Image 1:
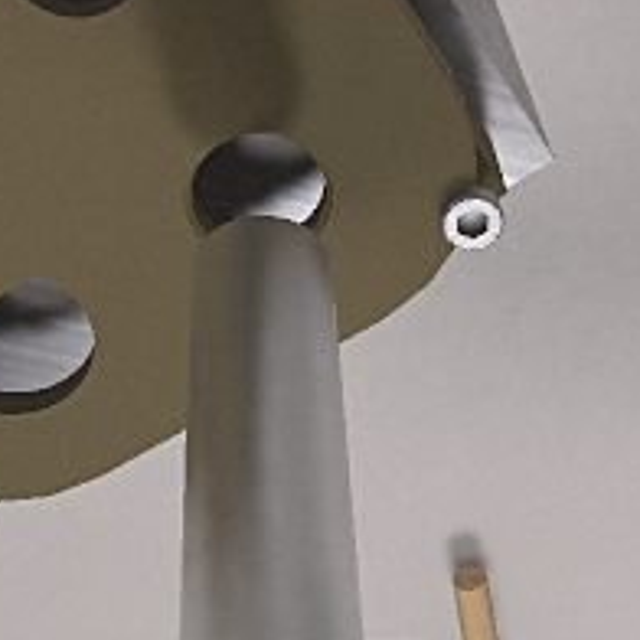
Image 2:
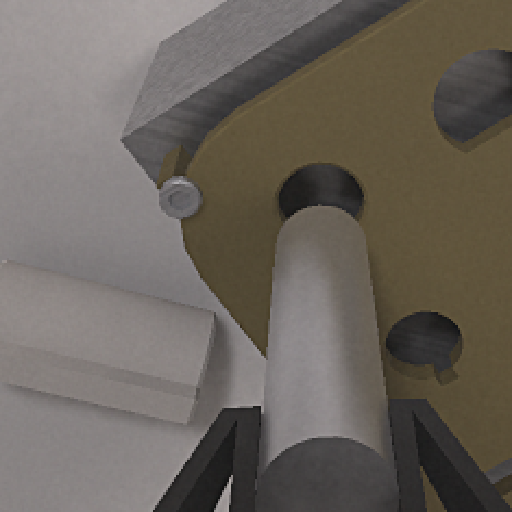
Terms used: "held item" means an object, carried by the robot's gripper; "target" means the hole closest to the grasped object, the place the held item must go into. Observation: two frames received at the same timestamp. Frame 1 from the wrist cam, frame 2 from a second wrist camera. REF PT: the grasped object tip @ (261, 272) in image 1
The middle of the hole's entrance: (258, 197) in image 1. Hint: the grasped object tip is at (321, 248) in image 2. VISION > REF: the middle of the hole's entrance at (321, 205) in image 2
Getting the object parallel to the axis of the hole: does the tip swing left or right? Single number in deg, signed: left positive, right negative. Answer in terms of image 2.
0

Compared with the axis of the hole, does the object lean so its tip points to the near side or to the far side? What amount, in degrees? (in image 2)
Far side, 6 degrees

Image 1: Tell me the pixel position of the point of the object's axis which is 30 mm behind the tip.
(268, 535)

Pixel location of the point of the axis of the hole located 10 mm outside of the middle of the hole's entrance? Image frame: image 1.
(259, 253)

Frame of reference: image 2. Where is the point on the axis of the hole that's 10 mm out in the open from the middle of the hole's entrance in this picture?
(322, 238)

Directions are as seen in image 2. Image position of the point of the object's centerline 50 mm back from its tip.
(326, 462)

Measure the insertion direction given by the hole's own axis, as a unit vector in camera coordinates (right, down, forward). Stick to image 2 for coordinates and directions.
[-0.08, -0.32, 0.94]

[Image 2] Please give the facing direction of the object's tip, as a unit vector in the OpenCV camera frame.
[-0.08, -0.22, 0.97]

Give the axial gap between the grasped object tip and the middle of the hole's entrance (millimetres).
13.0 mm

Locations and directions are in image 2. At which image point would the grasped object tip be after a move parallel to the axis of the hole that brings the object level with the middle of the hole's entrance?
(320, 205)

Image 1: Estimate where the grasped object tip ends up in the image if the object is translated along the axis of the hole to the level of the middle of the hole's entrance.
(260, 199)

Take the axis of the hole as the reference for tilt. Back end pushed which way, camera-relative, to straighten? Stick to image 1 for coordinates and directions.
Toward the camera.

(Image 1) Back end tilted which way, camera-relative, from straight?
Away from the camera.
